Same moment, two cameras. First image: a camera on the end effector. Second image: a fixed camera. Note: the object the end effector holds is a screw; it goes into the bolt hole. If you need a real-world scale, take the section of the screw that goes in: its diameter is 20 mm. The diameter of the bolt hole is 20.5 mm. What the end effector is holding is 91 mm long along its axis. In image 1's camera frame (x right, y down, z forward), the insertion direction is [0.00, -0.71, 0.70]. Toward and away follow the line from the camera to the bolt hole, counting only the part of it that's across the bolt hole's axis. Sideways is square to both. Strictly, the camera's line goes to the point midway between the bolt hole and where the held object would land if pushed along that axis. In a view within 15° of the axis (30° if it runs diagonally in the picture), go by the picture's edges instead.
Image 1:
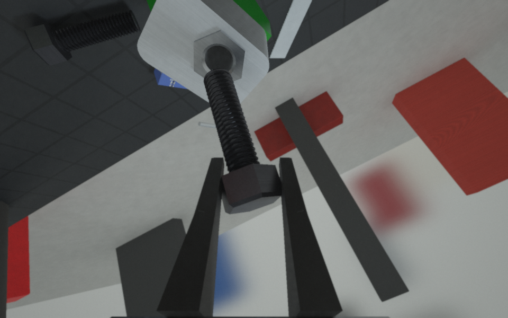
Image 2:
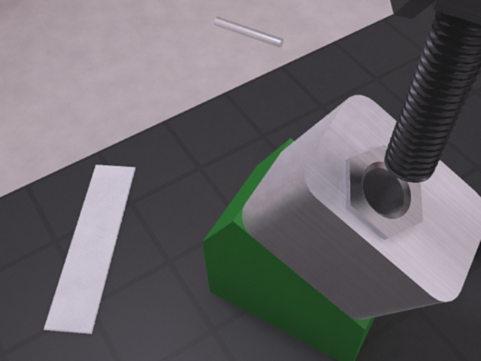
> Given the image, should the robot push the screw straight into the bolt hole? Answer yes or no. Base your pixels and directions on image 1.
No. Swing the screw's tail end 22.9 degrees to the left and 17.3 degrees nearer to the camera, pivoting on its tip. Shift the screw 2 mm to the left and 5 mm nearer to the camera. Then slide it straight in.

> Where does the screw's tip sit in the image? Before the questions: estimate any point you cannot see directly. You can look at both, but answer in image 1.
(217, 78)

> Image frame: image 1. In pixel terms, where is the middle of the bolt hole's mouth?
(218, 61)

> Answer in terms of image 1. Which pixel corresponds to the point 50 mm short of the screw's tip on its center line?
(236, 141)

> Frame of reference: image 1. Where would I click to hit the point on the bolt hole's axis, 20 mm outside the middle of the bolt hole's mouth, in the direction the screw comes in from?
(215, 74)

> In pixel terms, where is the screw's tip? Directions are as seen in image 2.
(408, 164)

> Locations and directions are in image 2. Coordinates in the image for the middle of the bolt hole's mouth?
(386, 189)

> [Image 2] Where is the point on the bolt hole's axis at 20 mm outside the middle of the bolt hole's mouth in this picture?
(419, 173)

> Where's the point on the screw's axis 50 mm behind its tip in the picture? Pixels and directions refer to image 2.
(451, 58)

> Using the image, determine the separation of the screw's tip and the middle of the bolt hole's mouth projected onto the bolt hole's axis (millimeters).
15 mm

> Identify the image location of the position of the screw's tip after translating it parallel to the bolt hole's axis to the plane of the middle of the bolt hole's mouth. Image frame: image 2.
(384, 177)

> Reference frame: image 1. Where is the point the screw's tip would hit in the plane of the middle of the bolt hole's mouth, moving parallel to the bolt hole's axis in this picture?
(219, 68)

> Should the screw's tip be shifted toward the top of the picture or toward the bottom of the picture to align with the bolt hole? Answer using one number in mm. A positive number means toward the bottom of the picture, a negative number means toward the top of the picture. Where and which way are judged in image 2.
5

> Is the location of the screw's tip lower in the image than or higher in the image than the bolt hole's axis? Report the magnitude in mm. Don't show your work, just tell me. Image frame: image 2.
Higher, 5 mm
